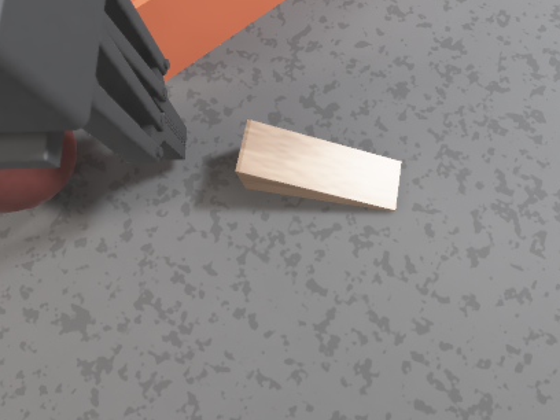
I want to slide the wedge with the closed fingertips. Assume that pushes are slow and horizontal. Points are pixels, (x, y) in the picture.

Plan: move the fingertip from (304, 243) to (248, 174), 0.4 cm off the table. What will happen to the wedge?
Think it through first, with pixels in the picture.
In the picture, it goes mostly up.
The center of mass is at (303, 167).
The push's line passes left of the center of mass.
Pushing up, left of the center of mass, turns it clockwise.
Answer: It slides, and turns clockwise by about 25° (seen from above).
